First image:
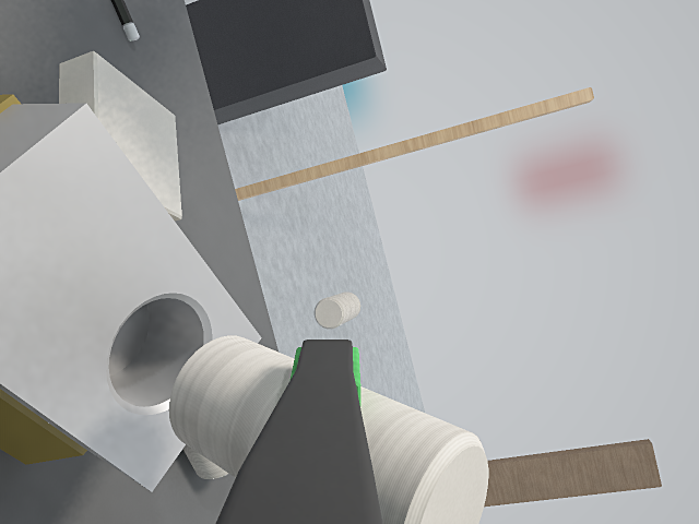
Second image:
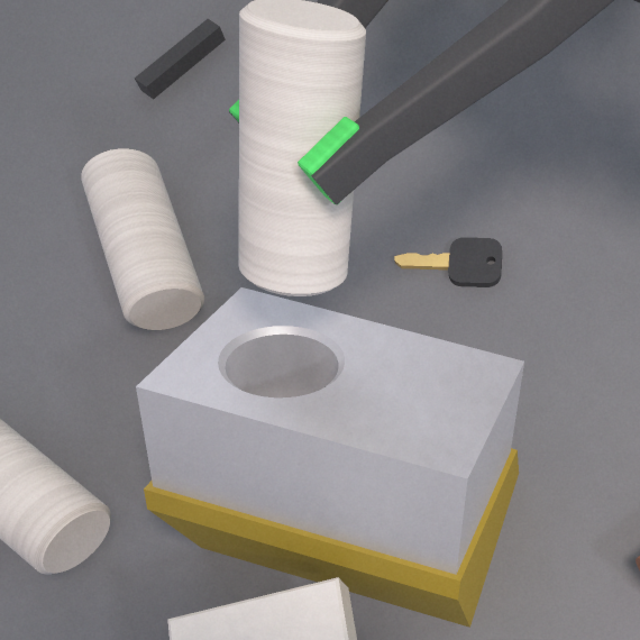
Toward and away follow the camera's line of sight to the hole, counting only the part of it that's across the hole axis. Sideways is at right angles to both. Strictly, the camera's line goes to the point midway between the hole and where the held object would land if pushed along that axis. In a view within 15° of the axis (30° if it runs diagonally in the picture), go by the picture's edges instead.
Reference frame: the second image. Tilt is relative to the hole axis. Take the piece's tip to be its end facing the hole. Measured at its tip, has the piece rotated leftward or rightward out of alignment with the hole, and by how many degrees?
Leftward, 3.7°
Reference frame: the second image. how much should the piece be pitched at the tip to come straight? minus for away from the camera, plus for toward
-2.5°
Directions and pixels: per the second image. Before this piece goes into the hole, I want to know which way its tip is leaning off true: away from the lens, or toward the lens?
Toward the lens
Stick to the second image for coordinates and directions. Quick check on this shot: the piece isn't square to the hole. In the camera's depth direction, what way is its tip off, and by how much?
Toward the camera, 2.5°
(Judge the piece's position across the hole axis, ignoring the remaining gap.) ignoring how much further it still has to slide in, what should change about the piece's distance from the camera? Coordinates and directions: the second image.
make it closer
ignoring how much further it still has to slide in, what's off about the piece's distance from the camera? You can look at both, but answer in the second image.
it's too far
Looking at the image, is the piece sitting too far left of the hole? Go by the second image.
No
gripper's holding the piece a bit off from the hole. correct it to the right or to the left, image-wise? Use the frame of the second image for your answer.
to the left
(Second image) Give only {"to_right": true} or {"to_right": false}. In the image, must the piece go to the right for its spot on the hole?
{"to_right": false}
